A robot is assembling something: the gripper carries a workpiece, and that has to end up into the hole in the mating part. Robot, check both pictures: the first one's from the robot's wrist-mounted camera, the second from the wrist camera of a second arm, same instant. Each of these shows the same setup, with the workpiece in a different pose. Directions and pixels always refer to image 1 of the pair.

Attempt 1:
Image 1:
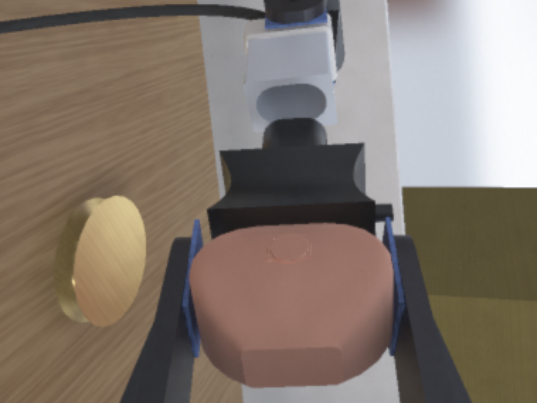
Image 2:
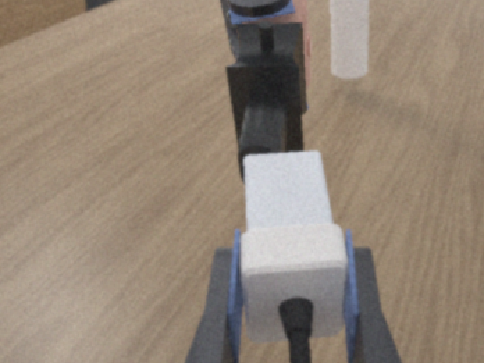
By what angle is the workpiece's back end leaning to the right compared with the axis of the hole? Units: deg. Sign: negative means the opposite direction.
-0.7
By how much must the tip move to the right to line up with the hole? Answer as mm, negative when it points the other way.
-0.9
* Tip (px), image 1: x=294, y=134

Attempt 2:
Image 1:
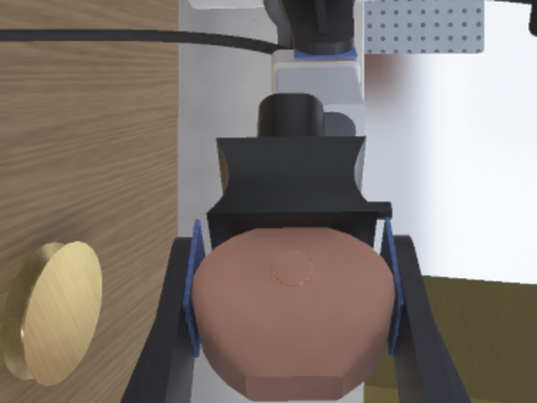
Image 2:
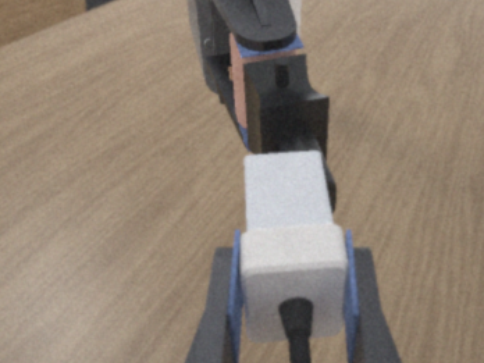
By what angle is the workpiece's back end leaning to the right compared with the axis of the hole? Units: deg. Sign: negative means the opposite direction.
-1.2
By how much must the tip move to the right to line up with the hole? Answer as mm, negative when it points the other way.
7.7
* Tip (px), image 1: x=290, y=108

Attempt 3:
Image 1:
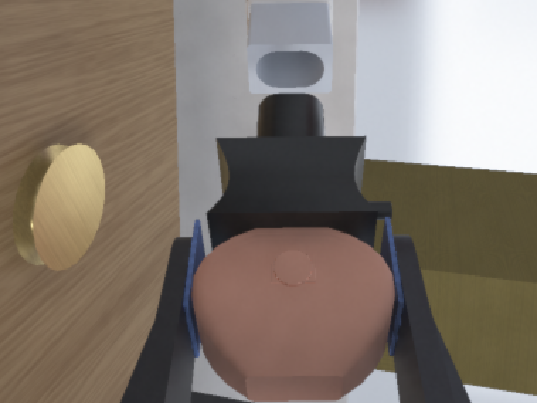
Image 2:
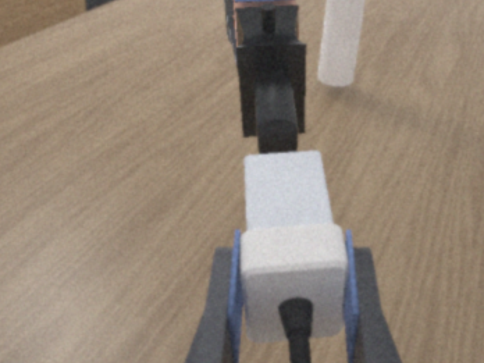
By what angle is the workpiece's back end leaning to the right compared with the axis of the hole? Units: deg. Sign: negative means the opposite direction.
0.0
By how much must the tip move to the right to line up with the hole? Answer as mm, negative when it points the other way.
0.0
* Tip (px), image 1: x=290, y=108

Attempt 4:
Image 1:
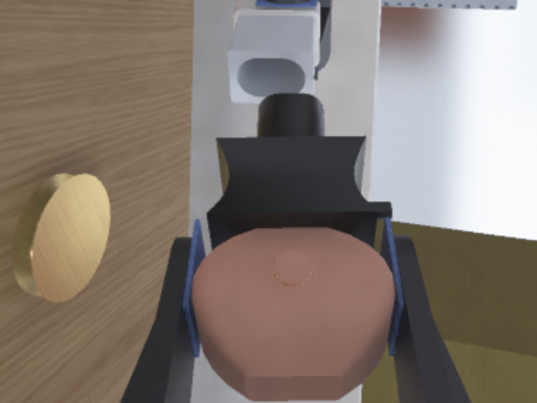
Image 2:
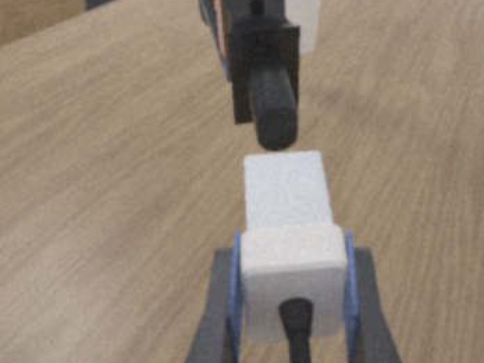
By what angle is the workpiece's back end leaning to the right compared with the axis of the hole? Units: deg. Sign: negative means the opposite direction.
4.3
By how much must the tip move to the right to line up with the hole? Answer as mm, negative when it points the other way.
-6.6
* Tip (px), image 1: x=290, y=108
